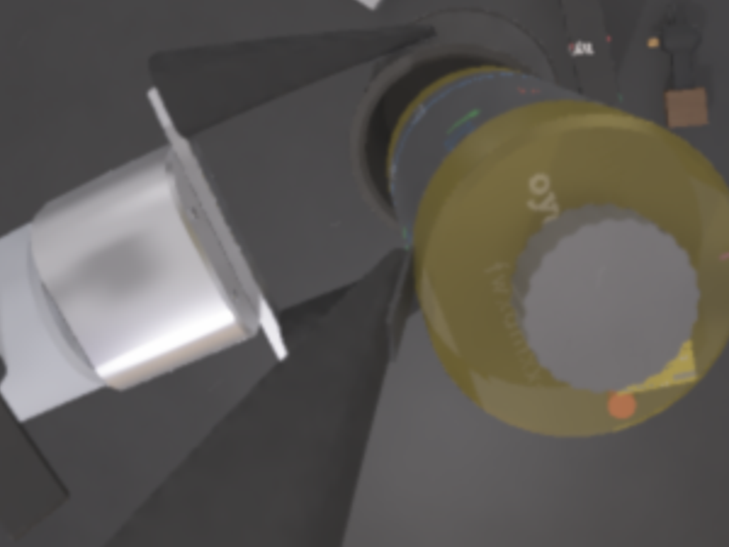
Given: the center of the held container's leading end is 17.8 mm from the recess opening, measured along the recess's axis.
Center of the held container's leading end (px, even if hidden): [485, 164]
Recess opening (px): [458, 151]
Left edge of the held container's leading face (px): [393, 162]
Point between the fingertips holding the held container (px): [579, 271]
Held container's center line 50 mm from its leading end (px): [514, 196]
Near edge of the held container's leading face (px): [489, 72]
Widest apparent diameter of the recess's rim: 189 px
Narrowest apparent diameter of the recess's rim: 177 px
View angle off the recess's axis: 19.1 degrees
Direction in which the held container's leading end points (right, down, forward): [-0.23, -0.35, 0.91]
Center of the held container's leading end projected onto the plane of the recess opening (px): [486, 147]
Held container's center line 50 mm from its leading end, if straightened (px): [485, 227]
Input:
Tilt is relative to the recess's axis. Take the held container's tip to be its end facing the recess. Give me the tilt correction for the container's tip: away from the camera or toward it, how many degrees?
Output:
Toward the camera, 10.3°
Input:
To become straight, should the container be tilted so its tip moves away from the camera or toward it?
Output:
It should be tilted so its tip moves toward the camera.
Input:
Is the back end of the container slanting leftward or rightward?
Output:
It slants rightward.
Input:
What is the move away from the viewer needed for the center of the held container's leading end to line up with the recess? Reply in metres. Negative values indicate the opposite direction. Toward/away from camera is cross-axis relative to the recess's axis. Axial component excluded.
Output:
0.0020
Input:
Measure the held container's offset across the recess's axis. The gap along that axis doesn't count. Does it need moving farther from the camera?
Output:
Yes.
